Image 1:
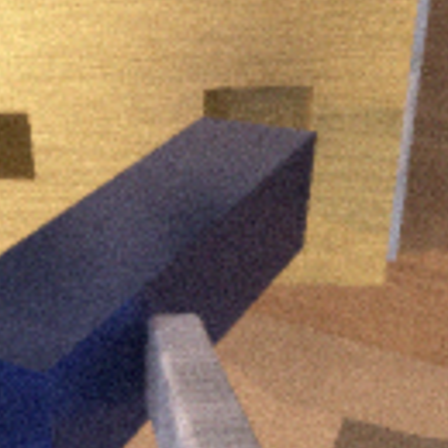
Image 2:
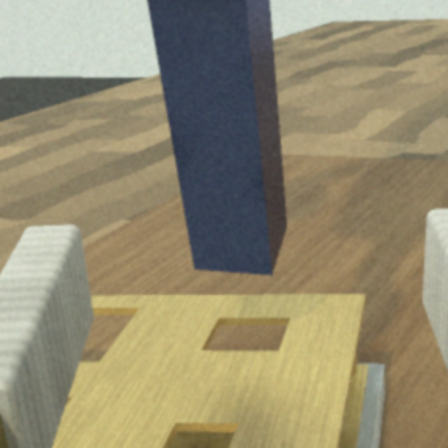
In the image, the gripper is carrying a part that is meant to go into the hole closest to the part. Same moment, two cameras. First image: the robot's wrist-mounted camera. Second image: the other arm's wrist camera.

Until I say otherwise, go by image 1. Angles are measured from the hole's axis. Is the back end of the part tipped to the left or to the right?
left

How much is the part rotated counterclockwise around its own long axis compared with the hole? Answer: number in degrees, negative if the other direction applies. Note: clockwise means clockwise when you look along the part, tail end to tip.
-3.1

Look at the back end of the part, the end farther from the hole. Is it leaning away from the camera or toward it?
Away

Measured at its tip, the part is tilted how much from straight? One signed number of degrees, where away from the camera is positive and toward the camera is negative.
-7.5°

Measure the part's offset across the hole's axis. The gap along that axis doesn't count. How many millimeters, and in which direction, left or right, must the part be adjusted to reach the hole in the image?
2 mm, left

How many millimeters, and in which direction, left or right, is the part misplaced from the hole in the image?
2 mm, right
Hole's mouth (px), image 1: [255, 142]
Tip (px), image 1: [253, 182]
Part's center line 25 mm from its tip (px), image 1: [193, 235]
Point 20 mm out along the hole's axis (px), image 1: [248, 170]
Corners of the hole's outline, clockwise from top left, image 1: [202, 89], [313, 85], [306, 193], [203, 194]
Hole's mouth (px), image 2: [247, 333]
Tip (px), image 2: [241, 247]
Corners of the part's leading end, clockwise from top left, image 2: [213, 221], [287, 226], [272, 275], [194, 269]
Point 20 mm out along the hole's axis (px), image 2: [241, 269]
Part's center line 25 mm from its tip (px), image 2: [232, 172]
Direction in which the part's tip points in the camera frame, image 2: [0.06, 0.73, 0.68]
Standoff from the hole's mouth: 26 mm
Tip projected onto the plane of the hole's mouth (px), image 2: [250, 331]
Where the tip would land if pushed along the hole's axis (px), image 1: [262, 144]

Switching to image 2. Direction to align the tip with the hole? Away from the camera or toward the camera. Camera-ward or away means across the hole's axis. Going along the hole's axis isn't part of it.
Toward

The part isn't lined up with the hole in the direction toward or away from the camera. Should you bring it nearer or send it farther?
Nearer

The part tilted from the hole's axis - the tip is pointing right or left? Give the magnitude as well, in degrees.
Right, 1.2°
